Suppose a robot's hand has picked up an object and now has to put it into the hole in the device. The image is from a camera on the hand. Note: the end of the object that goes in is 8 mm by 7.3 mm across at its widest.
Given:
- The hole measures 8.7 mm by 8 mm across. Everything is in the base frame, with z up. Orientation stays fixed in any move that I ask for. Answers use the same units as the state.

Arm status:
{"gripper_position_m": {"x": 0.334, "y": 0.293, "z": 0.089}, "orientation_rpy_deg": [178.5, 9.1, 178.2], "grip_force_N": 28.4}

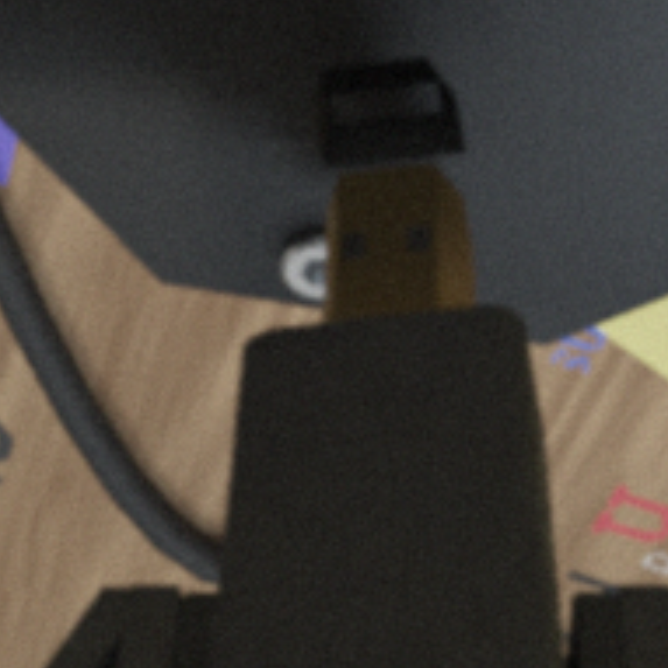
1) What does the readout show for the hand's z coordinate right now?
0.089
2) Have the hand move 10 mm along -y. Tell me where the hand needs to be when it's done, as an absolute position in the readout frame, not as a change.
{"x": 0.334, "y": 0.283, "z": 0.089}
